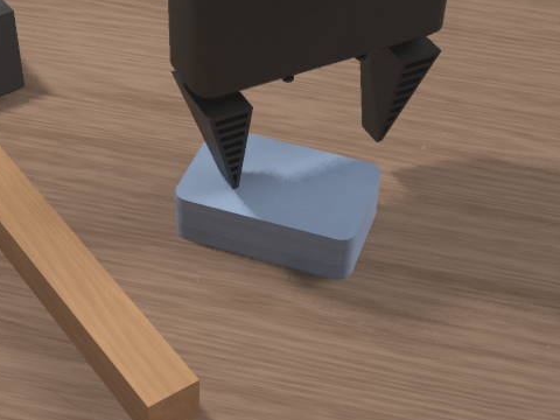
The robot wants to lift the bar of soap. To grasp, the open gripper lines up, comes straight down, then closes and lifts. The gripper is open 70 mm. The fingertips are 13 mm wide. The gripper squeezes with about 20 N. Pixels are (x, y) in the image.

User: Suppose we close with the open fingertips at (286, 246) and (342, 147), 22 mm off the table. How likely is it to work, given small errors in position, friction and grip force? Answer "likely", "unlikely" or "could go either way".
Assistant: could go either way
